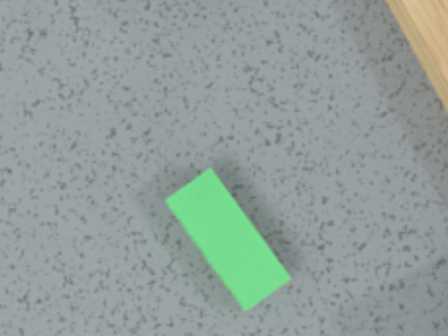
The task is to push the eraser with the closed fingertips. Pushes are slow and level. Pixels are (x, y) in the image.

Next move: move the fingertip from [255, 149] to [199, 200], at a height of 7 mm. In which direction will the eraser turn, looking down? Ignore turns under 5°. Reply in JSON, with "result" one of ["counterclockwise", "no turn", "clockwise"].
{"result": "counterclockwise"}
